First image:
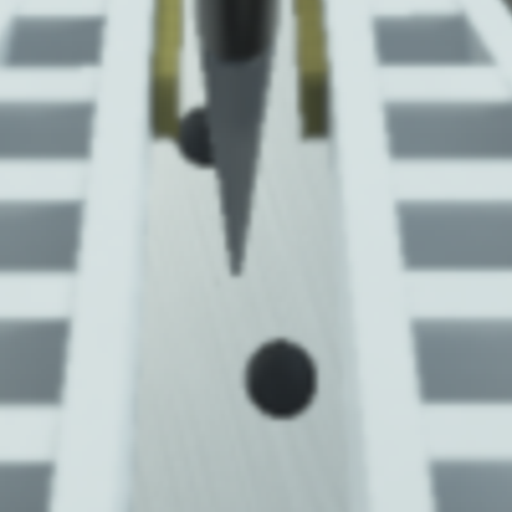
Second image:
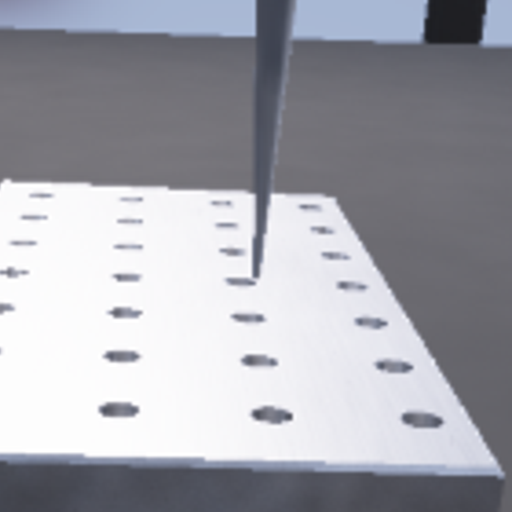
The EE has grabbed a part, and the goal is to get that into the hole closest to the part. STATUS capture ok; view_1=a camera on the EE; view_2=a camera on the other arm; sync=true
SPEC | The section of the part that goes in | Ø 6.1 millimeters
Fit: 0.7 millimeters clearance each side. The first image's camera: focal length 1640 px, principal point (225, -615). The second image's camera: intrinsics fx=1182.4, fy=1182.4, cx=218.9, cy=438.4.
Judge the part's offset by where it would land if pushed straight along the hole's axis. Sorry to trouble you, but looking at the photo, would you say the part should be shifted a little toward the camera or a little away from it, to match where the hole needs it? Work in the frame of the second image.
toward
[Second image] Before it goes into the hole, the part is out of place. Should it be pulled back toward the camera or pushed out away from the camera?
Pulled back
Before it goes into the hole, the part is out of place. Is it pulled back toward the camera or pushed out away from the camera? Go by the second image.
Pushed out
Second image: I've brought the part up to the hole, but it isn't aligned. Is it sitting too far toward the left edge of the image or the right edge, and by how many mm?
The left edge, 4.2 mm
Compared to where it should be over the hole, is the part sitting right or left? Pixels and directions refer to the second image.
left
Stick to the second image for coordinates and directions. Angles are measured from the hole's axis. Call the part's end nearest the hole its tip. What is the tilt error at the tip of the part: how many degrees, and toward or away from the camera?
2.5° away from the camera
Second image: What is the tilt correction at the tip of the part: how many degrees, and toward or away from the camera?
2.5° toward the camera
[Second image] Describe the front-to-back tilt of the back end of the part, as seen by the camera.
Leaning toward the camera
